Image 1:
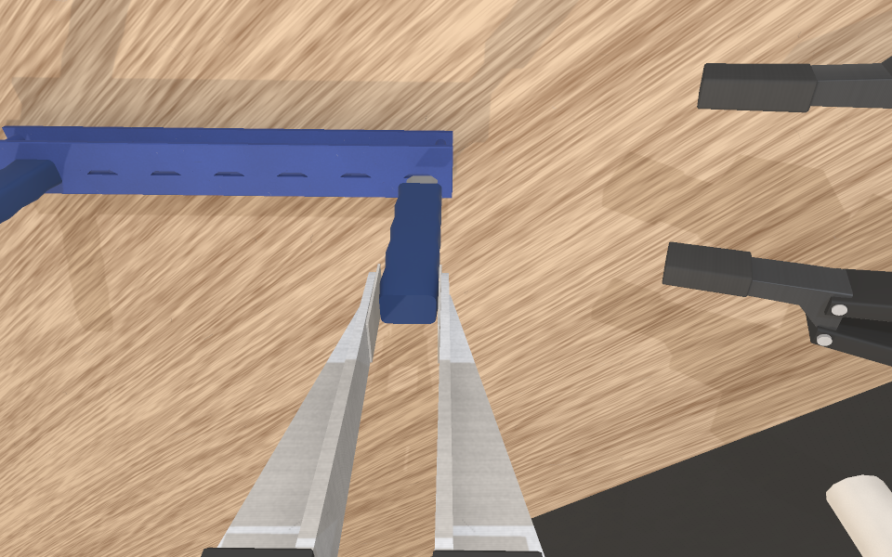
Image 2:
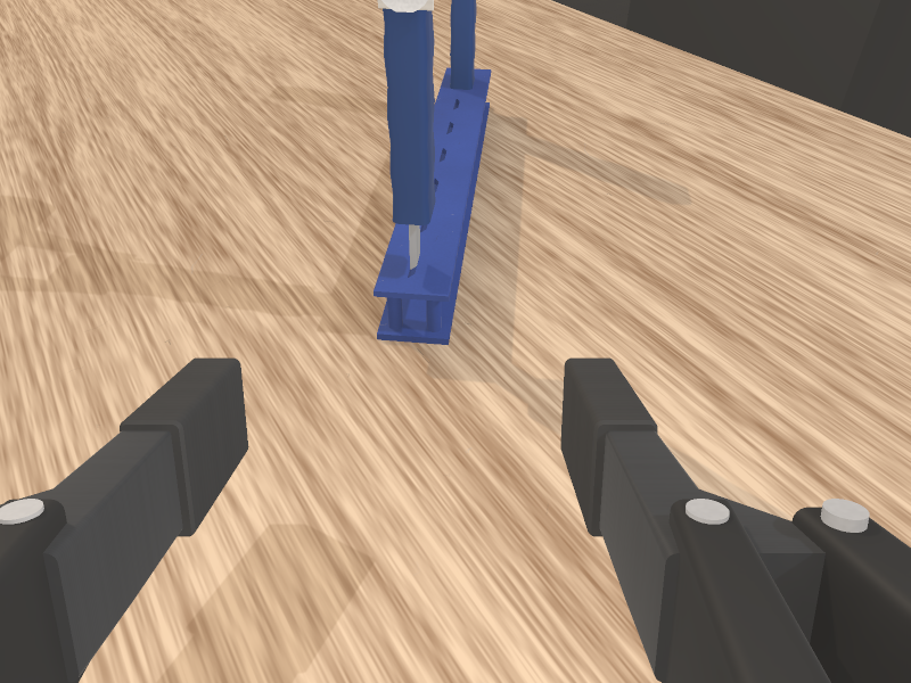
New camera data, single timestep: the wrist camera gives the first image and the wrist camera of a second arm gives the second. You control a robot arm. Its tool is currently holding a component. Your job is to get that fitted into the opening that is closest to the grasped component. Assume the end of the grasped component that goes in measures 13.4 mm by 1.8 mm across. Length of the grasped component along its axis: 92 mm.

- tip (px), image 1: (422, 177)
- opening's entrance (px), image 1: (418, 176)
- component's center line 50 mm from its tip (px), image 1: (415, 236)
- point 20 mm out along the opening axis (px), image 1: (416, 196)
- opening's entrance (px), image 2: (413, 266)
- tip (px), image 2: (415, 258)
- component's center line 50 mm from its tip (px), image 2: (411, 110)
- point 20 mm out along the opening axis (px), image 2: (412, 213)
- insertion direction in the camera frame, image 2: [-0.01, 0.76, 0.65]
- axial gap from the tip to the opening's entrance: 4.1 mm
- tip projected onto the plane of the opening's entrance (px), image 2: (416, 269)
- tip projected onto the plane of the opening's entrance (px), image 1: (422, 173)
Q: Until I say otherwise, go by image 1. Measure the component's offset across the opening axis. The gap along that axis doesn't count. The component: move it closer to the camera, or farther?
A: Farther
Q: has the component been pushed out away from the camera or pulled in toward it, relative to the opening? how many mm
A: pulled in toward the camera, 1.3 mm
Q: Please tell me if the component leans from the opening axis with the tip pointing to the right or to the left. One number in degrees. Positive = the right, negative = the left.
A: 0
